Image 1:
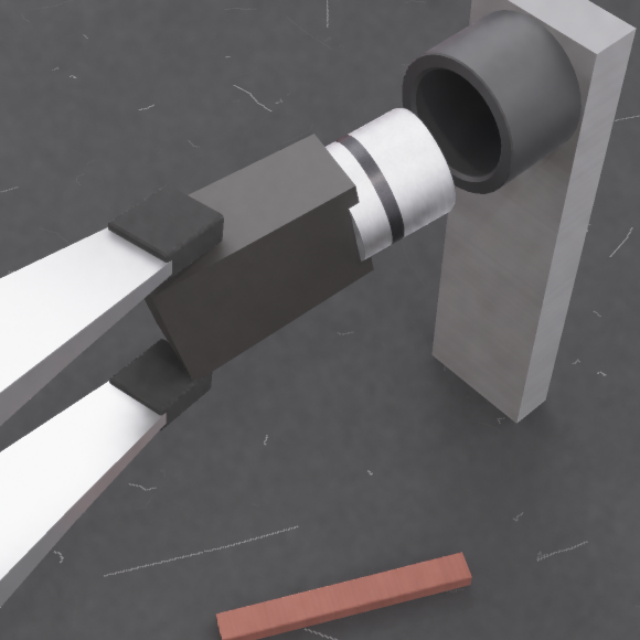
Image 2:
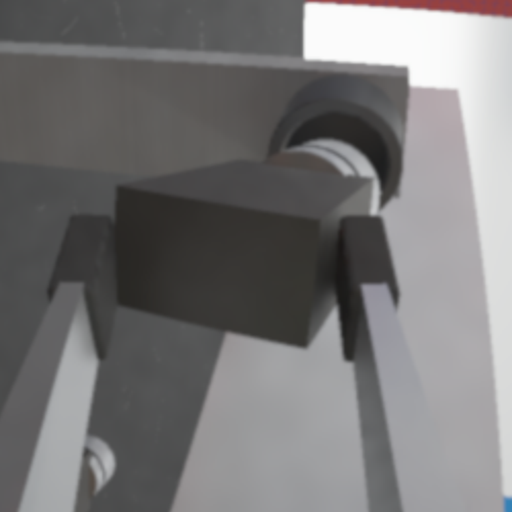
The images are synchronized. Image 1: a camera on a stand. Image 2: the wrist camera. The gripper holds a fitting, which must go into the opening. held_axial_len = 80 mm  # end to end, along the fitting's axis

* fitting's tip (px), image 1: (425, 158)
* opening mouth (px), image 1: (454, 125)
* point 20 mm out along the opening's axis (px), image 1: (400, 161)
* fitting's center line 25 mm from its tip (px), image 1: (342, 205)
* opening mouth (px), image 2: (334, 164)
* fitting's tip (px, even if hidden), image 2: (327, 193)
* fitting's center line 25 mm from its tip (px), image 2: (300, 209)
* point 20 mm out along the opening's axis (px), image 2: (329, 191)
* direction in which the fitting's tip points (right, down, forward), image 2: [0.36, -0.07, 0.93]
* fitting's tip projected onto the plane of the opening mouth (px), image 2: (331, 173)
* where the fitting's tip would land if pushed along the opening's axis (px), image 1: (463, 134)

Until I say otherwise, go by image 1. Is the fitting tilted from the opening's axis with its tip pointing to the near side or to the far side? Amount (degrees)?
16.8° to the near side

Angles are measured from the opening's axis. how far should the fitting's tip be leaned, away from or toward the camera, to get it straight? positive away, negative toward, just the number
+16.8°

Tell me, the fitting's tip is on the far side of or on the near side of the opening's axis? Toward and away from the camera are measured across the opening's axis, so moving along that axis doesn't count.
near side

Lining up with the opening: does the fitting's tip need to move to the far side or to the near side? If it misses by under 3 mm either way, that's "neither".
neither

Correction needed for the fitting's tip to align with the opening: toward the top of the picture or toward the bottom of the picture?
up

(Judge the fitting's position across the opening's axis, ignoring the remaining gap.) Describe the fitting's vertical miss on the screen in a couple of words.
Too far down
